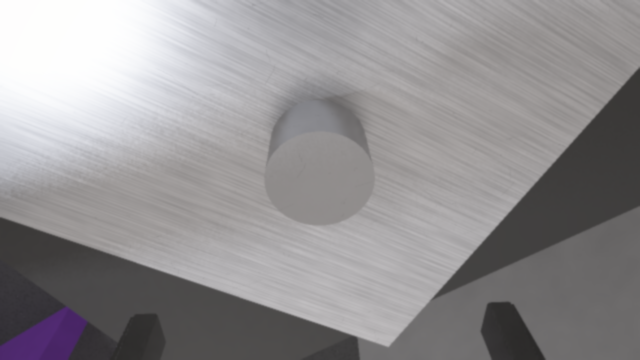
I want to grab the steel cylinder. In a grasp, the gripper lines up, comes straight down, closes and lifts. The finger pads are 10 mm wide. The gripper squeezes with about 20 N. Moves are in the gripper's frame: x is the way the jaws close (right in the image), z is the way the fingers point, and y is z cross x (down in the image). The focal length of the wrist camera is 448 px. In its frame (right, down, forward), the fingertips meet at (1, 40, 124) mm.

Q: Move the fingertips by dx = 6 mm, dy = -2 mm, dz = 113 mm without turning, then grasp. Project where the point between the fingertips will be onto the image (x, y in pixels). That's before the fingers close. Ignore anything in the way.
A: (329, 135)

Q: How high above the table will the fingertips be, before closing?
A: 46 mm

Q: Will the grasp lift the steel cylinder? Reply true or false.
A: false
